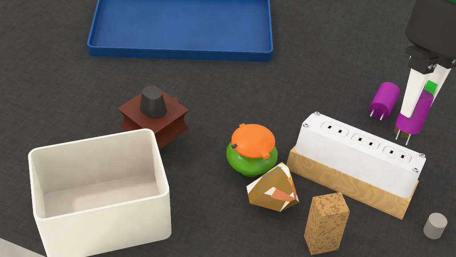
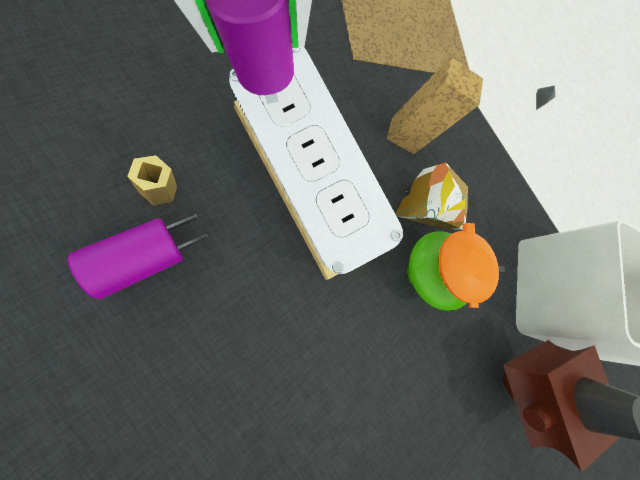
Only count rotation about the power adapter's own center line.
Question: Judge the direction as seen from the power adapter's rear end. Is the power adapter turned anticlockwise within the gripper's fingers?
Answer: yes
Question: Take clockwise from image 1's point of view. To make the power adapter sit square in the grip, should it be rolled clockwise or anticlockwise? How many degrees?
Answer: 6° clockwise
